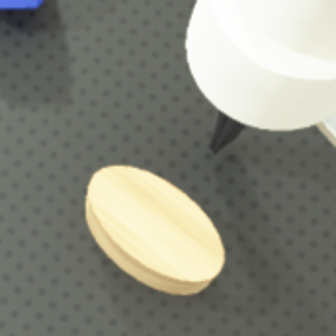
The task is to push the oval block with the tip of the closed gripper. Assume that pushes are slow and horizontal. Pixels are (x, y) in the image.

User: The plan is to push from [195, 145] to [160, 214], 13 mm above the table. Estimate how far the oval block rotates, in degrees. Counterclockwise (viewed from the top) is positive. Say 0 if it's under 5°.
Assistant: 0
